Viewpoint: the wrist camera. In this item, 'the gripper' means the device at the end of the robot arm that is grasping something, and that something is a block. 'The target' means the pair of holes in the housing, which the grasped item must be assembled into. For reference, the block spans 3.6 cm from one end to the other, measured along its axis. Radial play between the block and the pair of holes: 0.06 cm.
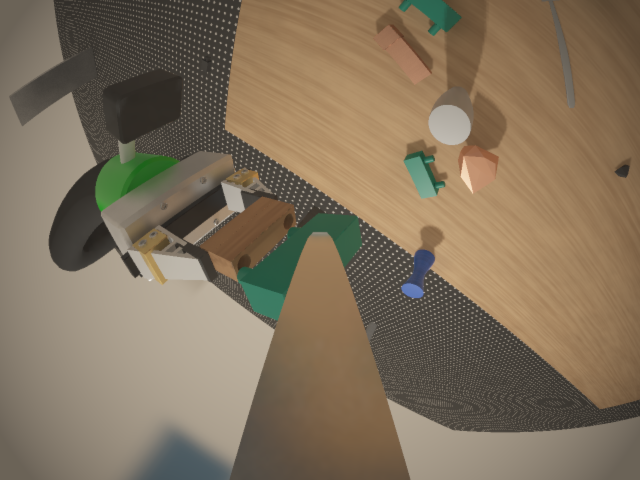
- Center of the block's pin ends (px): (269, 253)
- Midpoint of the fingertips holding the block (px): (320, 255)
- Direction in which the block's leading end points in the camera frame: [-0.83, -0.11, 0.55]
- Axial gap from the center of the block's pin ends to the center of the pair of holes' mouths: 6.0 mm
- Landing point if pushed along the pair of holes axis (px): (260, 249)
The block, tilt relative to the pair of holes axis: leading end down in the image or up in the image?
Down
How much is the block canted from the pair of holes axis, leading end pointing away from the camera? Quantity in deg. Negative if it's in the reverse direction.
10
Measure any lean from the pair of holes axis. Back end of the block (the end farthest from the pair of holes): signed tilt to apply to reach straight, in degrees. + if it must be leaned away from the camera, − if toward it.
10°
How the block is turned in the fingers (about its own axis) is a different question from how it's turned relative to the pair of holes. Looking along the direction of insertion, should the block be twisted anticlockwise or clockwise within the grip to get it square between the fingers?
clockwise
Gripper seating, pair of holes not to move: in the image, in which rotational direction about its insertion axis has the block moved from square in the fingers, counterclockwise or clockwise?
Counterclockwise
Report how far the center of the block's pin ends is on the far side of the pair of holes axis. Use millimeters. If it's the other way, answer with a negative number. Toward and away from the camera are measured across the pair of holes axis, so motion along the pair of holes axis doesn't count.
-3.8
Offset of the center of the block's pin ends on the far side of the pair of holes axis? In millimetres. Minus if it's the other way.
-3.8
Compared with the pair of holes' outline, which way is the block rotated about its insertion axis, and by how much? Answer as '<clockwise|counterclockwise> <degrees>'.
clockwise 5
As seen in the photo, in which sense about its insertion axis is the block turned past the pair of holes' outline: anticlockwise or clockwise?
clockwise
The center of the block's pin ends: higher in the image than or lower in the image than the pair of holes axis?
Lower
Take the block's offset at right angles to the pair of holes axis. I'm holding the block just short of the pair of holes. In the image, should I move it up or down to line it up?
up
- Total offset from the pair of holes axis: 6.8 mm
